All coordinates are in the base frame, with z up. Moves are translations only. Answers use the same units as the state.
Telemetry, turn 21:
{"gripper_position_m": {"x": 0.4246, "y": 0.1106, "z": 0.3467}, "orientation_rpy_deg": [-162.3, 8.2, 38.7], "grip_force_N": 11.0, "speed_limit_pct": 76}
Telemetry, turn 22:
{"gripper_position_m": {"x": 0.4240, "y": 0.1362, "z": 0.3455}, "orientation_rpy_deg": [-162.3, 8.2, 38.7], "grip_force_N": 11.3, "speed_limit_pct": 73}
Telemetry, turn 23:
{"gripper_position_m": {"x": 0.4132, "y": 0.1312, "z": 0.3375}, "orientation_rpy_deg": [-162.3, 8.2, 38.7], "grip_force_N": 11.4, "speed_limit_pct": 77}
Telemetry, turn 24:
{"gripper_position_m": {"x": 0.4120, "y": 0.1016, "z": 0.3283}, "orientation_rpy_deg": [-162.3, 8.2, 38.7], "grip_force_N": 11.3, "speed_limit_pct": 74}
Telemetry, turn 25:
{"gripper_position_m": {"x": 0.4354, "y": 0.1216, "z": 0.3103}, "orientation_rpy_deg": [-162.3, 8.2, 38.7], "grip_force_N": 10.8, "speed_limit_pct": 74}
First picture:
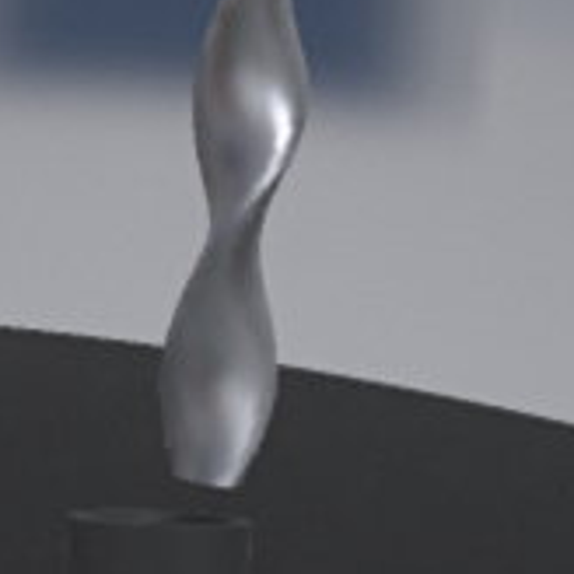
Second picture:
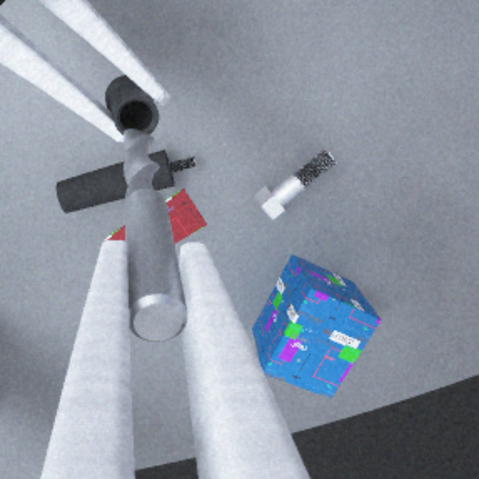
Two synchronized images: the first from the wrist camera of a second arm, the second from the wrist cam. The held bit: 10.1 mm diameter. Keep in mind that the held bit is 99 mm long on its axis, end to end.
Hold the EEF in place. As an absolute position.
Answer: {"x": 0.4354, "y": 0.1216, "z": 0.3103}
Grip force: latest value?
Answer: 10.8 N
